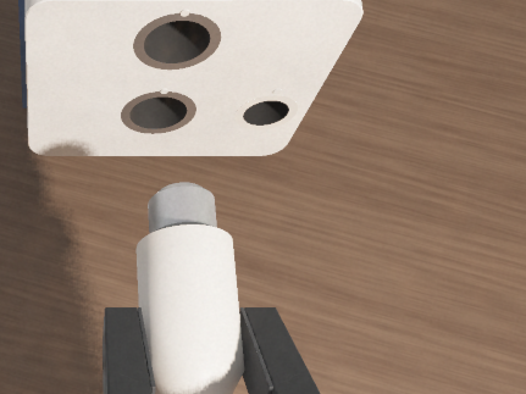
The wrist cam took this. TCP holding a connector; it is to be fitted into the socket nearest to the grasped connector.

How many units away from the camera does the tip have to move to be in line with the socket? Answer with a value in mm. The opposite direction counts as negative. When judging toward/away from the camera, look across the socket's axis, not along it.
-8
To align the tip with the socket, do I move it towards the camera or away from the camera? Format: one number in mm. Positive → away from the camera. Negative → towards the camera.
-8
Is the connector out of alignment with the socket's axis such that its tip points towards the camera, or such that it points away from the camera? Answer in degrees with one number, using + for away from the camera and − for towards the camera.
2
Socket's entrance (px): (176, 42)
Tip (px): (180, 194)
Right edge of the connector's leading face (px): (203, 191)
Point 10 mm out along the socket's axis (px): (179, 77)
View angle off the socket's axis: 53°
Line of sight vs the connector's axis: 61°
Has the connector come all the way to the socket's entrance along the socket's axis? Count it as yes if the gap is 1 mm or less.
No
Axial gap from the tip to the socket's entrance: 37 mm
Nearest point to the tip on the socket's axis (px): (185, 177)
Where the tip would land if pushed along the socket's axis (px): (172, 64)
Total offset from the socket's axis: 8 mm
